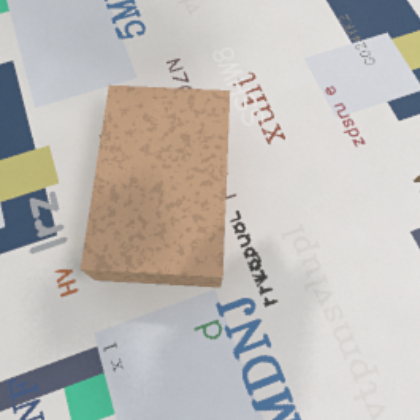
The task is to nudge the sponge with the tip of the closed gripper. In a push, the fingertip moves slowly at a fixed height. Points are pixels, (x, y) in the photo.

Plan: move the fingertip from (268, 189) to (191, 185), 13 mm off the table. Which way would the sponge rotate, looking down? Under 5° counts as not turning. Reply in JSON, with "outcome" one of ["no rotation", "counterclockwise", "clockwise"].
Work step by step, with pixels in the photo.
In the photo, it goes mostly left.
The center of mass is at (163, 184).
The push's line passes through the center of mass.
Pushing left, through the center of mass, slides it with almost no turn.
Answer: {"outcome": "no rotation"}
